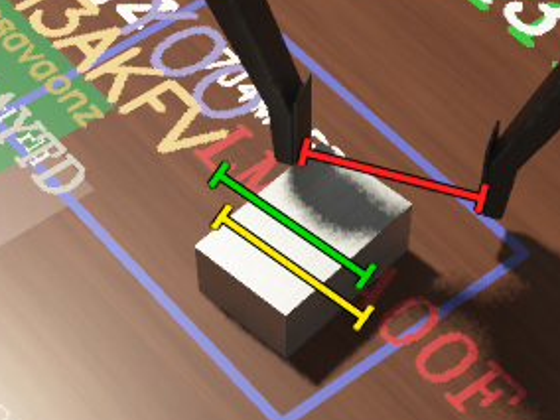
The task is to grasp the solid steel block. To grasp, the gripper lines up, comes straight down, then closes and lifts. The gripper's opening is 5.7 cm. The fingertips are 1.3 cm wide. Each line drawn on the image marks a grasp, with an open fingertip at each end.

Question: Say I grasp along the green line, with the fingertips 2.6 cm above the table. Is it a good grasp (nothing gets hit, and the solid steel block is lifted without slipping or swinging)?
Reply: No
